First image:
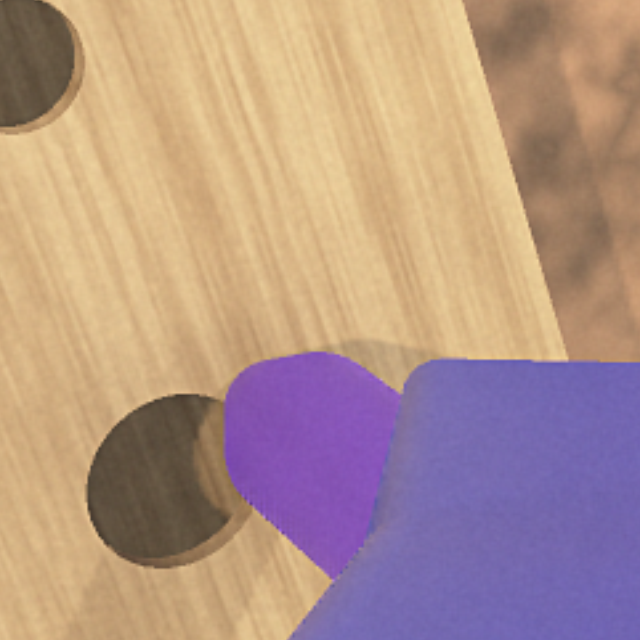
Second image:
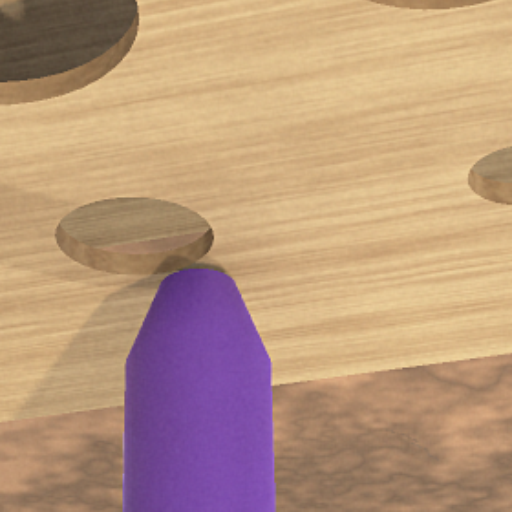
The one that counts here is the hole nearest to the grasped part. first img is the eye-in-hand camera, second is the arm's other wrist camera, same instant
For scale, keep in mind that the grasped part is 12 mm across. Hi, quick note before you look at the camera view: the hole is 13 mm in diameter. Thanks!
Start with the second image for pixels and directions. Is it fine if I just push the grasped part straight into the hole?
Not yet. Move the grasped part 0.0053 m left and 0.0064 m toward the camera. Then push it straight in.
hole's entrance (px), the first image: [176, 481]
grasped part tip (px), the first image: [267, 403]
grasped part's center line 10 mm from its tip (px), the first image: [324, 449]
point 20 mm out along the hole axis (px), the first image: [286, 588]
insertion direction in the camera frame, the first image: [-0.47, -0.29, 0.83]
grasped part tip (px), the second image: [198, 286]
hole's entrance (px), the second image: [134, 237]
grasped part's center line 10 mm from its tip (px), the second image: [198, 397]
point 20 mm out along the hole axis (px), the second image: [128, 470]
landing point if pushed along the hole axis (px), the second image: [198, 275]
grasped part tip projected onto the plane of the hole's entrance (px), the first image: [261, 398]
